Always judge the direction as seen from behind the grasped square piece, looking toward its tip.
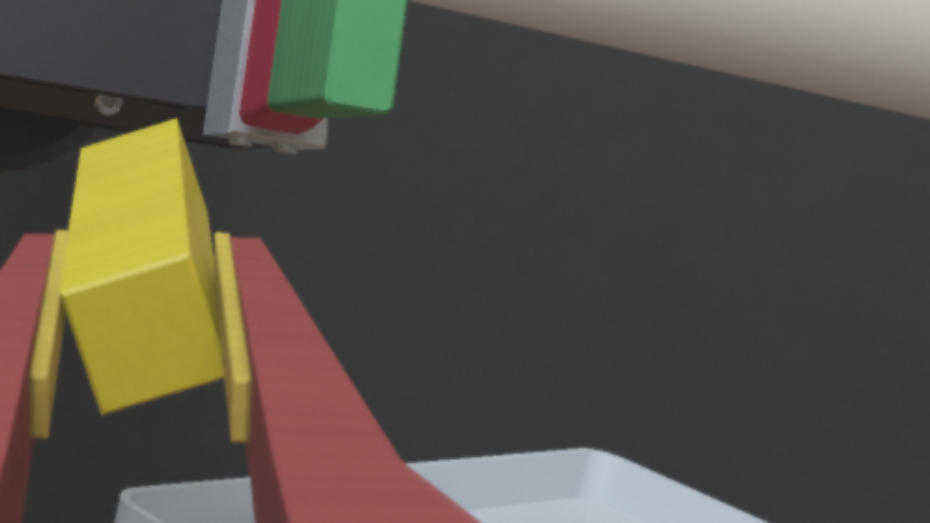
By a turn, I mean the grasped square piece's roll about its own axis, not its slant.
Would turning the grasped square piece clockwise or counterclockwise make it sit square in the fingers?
clockwise
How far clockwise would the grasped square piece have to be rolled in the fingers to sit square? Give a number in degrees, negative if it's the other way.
19
